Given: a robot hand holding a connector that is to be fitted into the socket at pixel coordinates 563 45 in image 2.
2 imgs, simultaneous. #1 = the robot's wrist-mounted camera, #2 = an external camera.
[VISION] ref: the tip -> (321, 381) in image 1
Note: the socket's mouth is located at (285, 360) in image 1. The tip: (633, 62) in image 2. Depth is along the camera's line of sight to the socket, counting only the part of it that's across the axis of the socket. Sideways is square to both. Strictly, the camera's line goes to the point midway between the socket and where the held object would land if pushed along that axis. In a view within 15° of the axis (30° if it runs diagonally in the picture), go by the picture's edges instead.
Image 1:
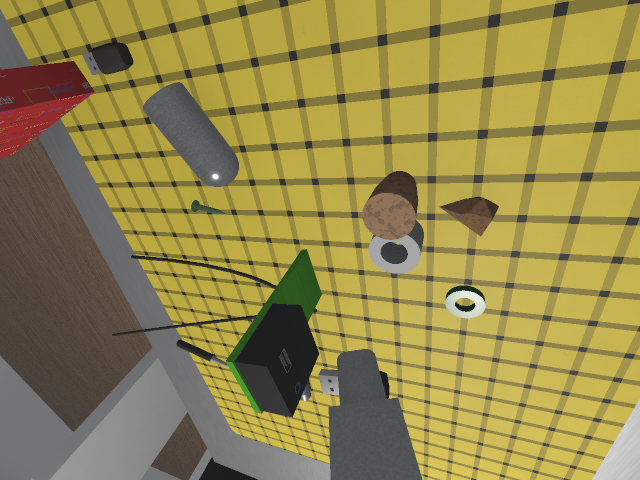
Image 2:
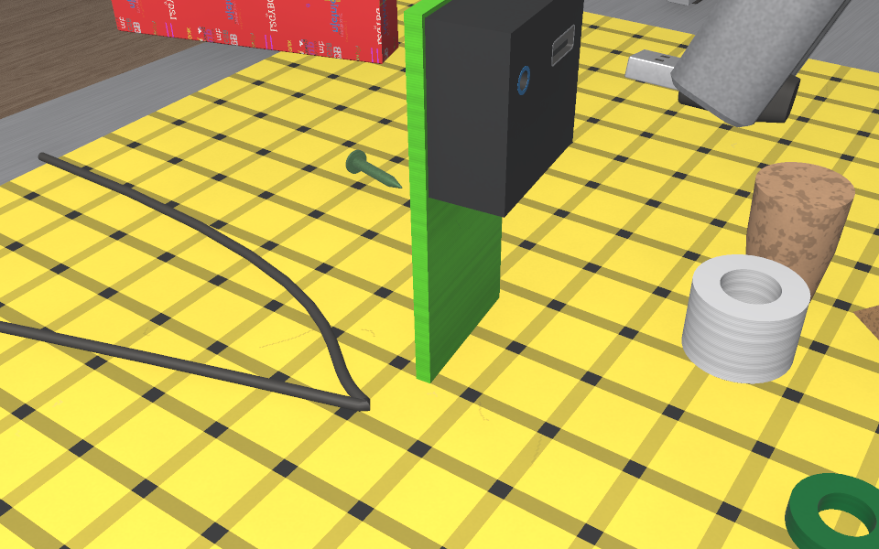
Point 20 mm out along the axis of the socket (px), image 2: (647, 60)
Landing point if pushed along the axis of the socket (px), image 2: (548, 47)
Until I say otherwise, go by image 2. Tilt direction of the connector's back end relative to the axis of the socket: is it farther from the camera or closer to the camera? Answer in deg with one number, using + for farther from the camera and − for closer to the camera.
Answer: 2
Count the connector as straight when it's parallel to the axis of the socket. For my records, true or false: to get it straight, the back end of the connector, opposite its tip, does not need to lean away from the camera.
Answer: True
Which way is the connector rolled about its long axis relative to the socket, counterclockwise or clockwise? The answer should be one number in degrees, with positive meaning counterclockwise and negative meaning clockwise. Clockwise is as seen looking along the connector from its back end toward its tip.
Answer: -13
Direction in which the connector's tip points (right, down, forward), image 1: [-0.92, 0.09, 0.38]
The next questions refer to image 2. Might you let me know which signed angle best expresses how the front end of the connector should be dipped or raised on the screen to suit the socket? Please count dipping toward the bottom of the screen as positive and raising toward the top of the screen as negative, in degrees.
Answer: +3°
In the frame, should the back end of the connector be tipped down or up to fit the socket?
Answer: up
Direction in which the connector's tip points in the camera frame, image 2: [-0.89, -0.31, 0.34]
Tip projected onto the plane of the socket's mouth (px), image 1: (288, 376)
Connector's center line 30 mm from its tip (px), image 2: (775, 96)
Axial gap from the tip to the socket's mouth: 20 mm
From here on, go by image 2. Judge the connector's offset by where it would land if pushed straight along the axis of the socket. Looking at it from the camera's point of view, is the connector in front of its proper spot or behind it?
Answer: front
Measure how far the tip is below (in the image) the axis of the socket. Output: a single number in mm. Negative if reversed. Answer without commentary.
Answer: 1
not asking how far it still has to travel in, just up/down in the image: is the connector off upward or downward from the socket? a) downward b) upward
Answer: a
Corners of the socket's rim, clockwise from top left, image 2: (553, 43), (574, 25), (572, 46), (551, 65)
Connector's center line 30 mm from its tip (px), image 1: (380, 386)
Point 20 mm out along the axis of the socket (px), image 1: (319, 365)
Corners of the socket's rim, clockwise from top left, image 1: (283, 348), (291, 364), (287, 372), (279, 356)
